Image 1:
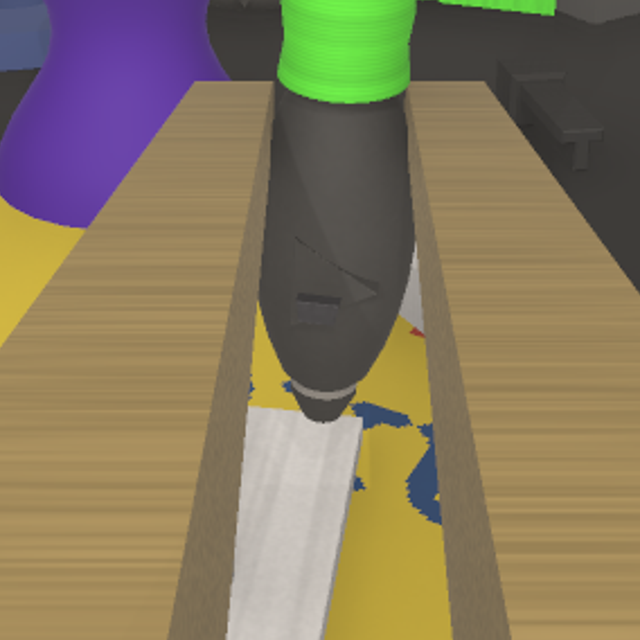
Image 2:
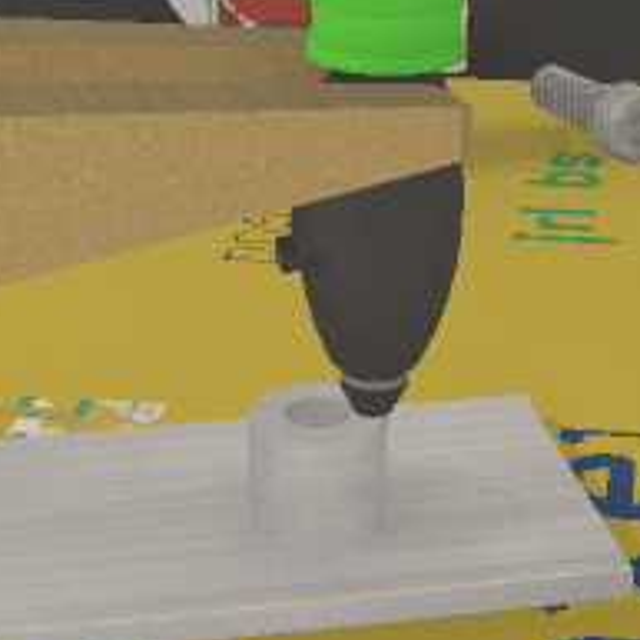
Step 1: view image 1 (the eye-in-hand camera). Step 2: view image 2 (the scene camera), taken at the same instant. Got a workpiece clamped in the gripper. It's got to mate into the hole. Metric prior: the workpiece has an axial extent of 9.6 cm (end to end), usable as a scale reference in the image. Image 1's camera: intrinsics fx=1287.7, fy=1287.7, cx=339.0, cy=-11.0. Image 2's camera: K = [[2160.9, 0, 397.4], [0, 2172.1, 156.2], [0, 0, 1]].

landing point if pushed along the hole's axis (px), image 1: (321, 475)
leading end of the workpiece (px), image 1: (322, 411)
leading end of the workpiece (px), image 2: (372, 408)

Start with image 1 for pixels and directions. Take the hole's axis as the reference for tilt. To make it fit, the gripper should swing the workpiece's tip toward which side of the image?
Right

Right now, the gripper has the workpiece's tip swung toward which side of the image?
Left
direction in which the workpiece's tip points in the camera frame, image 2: [-0.04, 0.93, 0.36]
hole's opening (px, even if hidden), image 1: (161, 476)
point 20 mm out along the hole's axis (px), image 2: (316, 234)
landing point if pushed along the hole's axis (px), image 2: (372, 479)
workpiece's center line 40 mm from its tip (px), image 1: (346, 36)

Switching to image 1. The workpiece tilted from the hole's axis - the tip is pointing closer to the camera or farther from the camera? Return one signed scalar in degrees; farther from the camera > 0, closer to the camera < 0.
-1
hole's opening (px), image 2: (317, 412)
